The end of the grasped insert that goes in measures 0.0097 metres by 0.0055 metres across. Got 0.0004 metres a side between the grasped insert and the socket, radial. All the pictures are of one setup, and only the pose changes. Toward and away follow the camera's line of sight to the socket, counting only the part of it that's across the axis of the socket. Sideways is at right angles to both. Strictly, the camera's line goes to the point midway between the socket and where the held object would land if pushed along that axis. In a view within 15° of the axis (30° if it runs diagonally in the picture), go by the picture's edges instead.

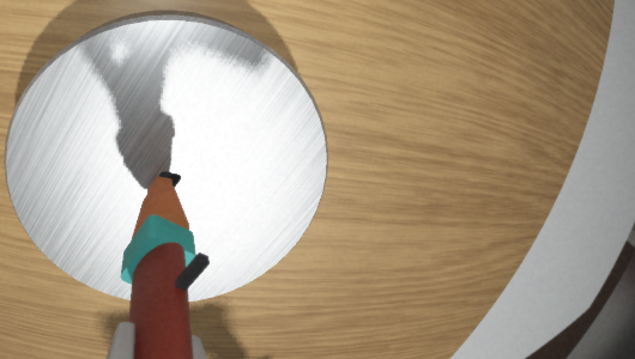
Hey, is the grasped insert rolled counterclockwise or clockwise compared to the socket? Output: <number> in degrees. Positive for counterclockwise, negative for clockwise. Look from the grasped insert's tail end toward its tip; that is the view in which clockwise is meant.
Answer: 2
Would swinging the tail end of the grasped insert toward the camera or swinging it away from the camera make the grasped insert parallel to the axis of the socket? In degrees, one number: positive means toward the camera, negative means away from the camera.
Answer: 0
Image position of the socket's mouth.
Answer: (165, 184)

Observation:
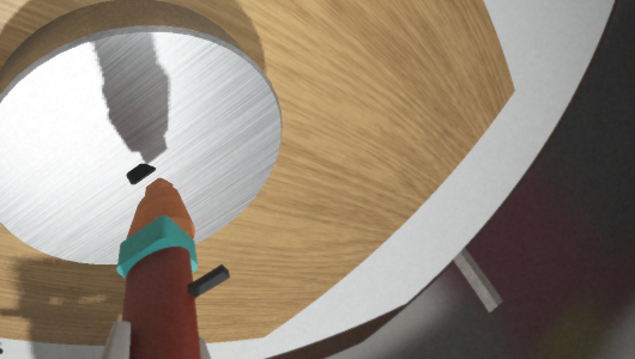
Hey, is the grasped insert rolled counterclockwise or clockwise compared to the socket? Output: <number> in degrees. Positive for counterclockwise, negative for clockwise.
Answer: 3
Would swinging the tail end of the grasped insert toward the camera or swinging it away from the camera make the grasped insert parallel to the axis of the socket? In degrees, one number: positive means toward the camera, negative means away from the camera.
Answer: -19
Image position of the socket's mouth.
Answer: (139, 173)

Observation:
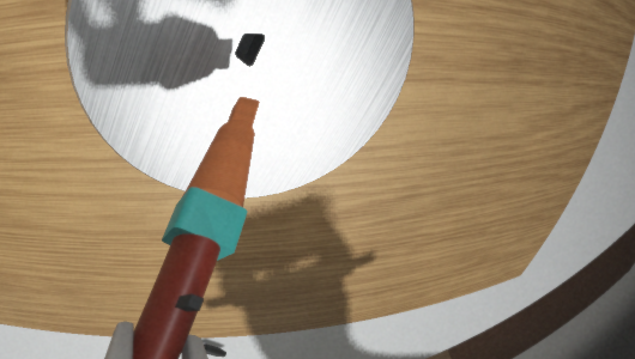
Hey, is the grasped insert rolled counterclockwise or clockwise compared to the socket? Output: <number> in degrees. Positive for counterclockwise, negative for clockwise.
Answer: 2
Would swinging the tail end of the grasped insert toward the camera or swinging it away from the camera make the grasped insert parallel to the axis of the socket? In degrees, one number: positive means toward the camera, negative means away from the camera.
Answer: 15
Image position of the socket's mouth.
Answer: (249, 47)

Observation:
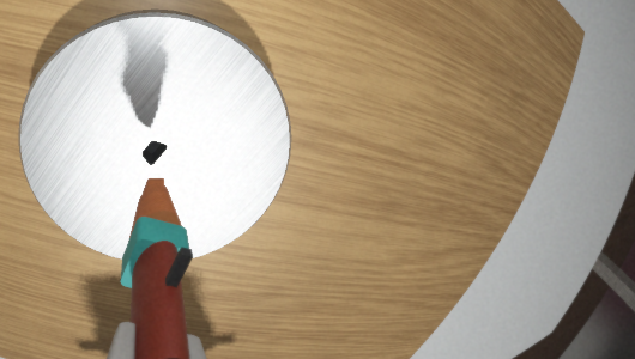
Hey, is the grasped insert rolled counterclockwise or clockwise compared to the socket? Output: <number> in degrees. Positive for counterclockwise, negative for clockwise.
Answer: 18
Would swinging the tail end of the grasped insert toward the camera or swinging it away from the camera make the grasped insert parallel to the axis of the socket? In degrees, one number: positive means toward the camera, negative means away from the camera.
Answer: 0
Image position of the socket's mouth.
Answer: (153, 151)

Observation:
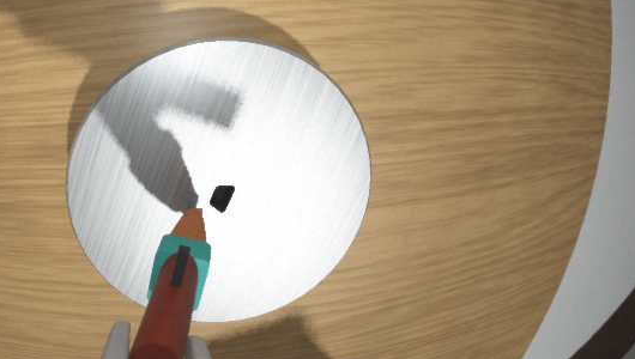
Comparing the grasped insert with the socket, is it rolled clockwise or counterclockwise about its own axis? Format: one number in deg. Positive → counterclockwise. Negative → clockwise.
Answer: 10
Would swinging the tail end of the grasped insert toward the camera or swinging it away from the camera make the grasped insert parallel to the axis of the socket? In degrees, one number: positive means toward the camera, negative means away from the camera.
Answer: -4
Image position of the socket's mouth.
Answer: (221, 197)

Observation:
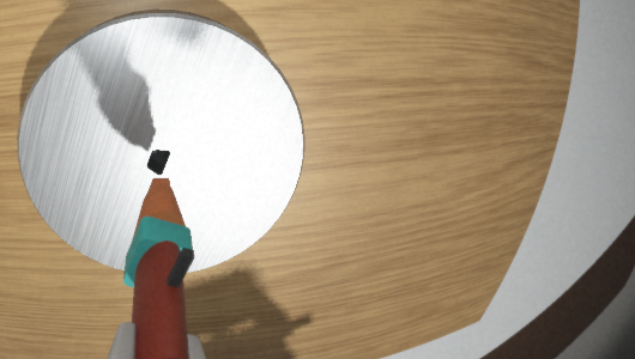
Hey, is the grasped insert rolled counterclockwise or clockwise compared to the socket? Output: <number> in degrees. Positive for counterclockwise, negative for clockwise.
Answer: 0
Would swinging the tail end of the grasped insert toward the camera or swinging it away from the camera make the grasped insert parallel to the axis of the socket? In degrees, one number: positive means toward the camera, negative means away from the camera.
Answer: 0
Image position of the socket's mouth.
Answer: (157, 161)

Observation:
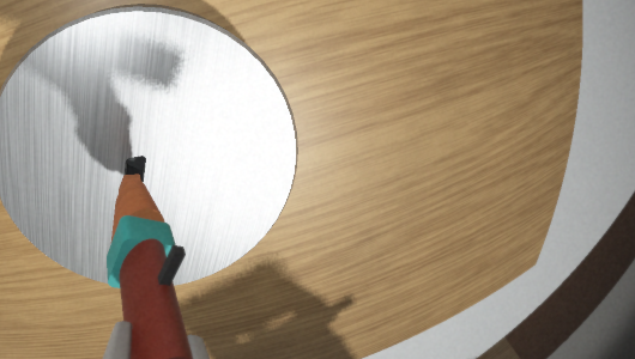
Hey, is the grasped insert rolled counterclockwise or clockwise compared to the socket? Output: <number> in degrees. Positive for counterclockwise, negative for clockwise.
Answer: -12
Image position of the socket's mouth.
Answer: (134, 169)
